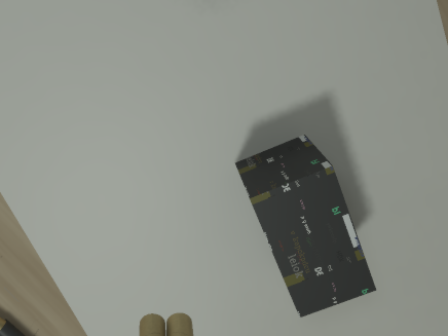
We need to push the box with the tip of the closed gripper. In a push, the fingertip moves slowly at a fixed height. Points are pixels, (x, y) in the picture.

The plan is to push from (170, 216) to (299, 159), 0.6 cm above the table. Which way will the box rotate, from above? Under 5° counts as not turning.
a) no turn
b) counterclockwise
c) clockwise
c
